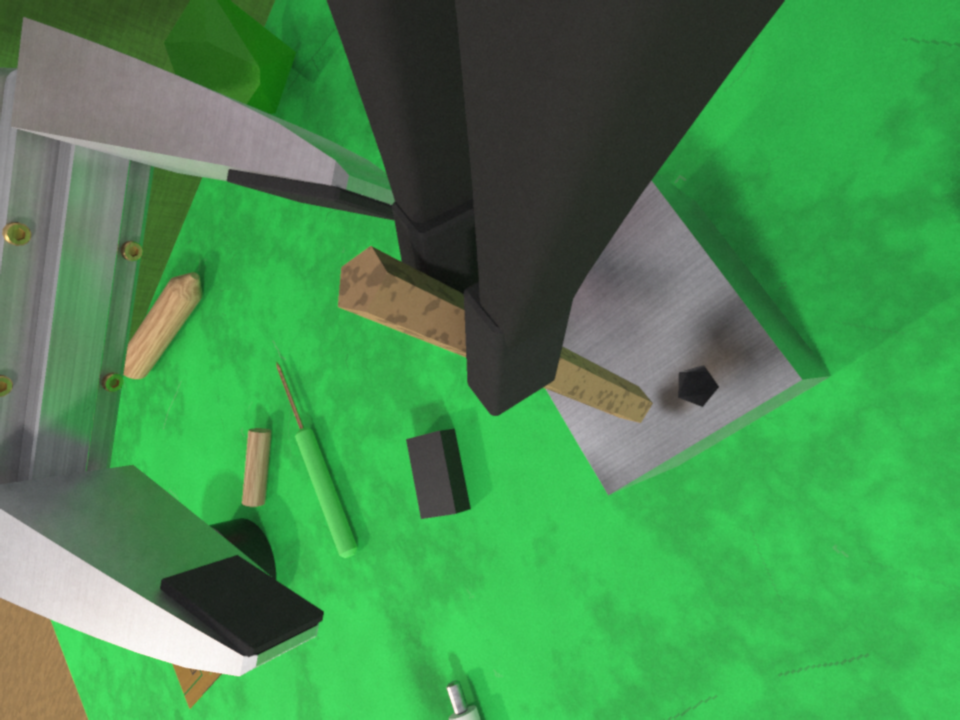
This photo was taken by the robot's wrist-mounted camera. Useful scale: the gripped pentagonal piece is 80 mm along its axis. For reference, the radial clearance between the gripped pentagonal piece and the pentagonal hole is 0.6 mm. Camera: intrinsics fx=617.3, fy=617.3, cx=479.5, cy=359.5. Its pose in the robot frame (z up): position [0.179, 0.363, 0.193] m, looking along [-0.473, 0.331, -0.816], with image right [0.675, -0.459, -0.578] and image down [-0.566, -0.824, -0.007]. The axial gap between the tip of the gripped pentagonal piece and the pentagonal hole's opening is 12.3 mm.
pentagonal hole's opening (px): (696, 385)
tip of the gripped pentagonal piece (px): (634, 405)
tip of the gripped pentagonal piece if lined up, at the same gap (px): (678, 387)
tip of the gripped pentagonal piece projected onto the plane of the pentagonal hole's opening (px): (654, 402)
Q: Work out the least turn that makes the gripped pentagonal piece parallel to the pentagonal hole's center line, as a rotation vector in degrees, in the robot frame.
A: [11, -6, 0]
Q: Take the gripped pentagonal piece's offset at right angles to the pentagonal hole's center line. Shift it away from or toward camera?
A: Toward
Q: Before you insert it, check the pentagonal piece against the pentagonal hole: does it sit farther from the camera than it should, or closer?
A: Farther
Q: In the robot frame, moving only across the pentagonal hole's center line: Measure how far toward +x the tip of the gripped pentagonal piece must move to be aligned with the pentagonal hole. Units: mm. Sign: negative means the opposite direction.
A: 10.2
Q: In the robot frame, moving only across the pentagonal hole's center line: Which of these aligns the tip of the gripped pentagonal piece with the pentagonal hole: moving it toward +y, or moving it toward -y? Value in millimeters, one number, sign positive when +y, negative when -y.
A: -2.1
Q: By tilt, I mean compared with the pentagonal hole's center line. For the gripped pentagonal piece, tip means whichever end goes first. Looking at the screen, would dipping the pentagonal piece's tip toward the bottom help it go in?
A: No
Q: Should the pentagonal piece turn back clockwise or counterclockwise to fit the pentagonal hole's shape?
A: clockwise
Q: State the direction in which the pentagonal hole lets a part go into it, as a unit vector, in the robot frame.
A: [0.00, 0.00, -1.00]
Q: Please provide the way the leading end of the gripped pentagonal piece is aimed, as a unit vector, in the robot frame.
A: [-0.11, -0.20, -0.97]
